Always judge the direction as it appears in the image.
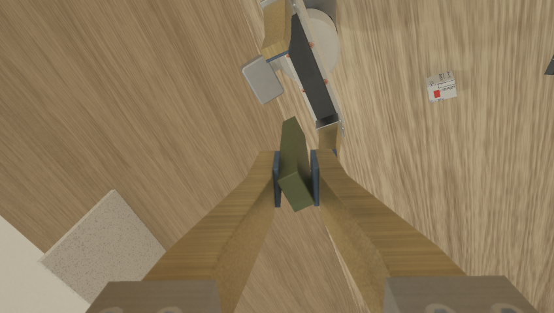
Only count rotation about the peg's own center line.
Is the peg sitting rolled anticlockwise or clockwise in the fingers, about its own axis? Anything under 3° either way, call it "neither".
Anticlockwise
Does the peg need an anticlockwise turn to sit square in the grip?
No
